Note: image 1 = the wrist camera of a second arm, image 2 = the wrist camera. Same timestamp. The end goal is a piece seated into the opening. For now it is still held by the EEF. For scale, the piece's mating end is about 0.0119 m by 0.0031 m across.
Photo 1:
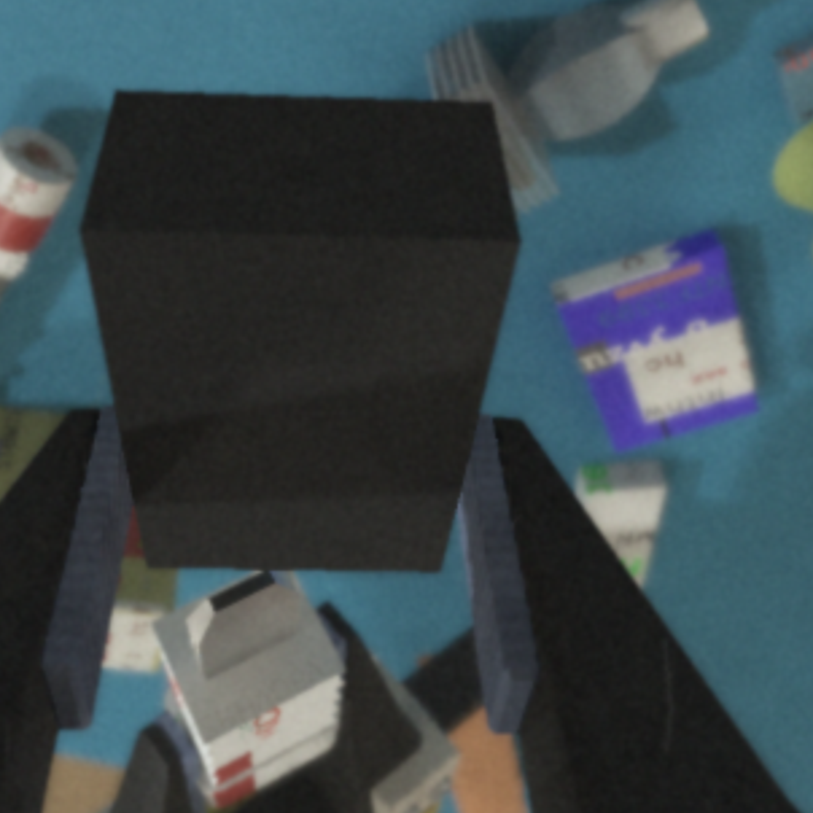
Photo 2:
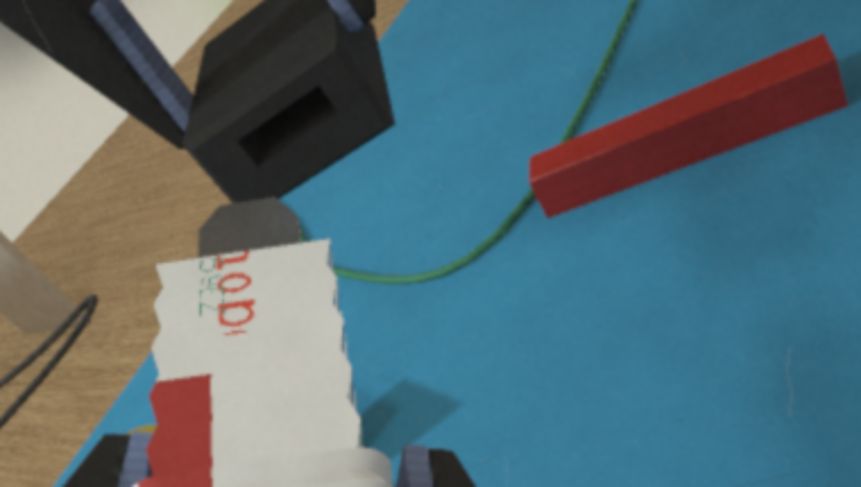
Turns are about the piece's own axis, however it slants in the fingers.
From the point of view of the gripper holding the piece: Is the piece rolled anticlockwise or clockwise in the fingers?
anticlockwise
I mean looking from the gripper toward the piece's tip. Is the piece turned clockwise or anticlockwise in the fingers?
anticlockwise
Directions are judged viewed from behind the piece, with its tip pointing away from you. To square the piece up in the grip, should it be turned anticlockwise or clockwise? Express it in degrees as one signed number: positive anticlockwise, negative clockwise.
-10
